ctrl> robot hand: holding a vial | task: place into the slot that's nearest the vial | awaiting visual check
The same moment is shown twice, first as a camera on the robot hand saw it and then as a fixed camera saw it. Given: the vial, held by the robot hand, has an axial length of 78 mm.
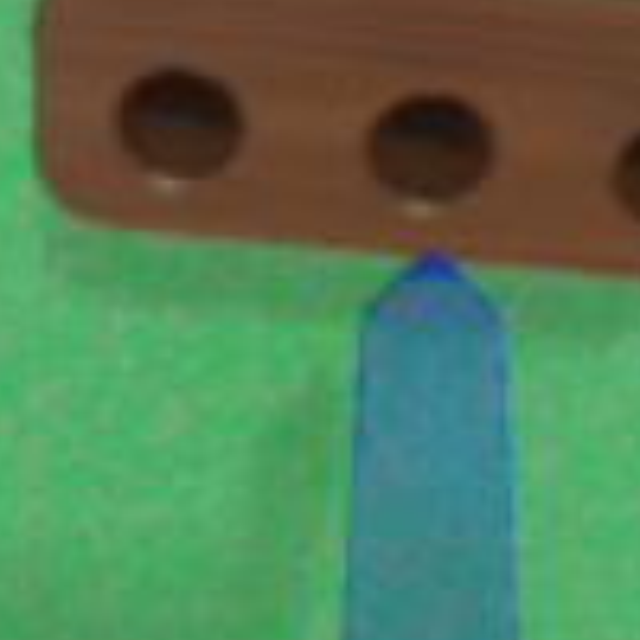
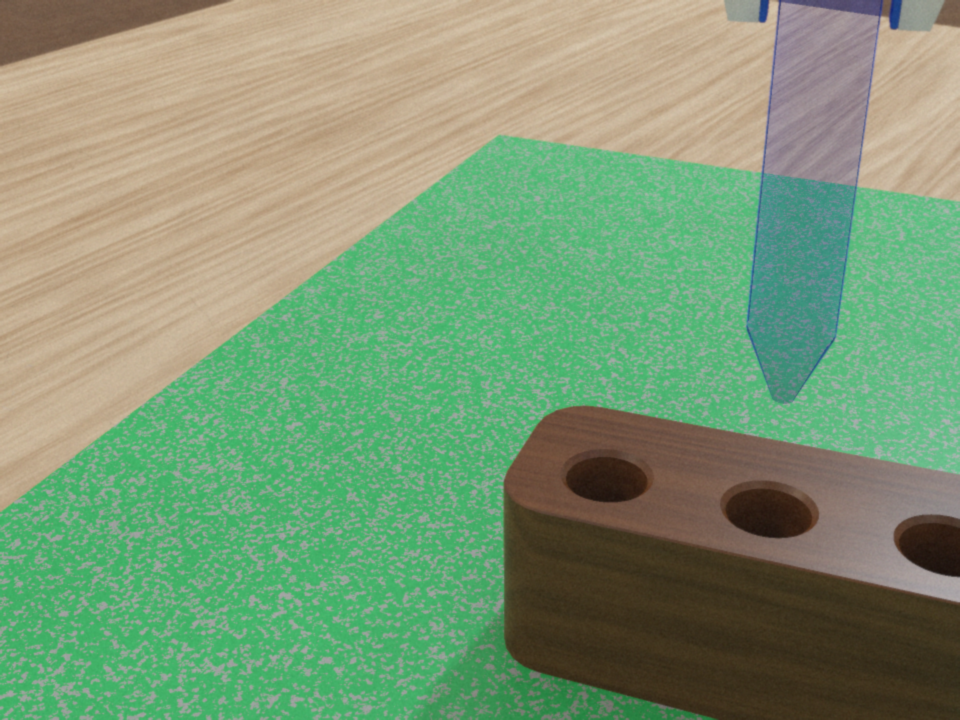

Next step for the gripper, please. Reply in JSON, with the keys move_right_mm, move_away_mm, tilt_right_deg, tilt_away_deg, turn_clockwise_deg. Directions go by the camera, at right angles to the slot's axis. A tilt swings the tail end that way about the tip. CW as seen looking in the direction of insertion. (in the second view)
{"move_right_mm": 0.0, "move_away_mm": -0.2, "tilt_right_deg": 0, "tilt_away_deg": 0, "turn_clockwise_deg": 0}
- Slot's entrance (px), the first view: (430, 155)
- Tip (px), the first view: (431, 263)
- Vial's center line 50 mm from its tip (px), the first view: (429, 584)
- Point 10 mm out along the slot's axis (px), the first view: (430, 198)
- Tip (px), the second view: (782, 398)
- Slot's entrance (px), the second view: (769, 508)
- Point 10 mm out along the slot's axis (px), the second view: (774, 463)
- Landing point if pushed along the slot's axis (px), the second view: (769, 507)
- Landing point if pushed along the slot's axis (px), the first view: (430, 153)

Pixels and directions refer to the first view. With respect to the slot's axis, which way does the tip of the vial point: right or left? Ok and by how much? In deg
0°
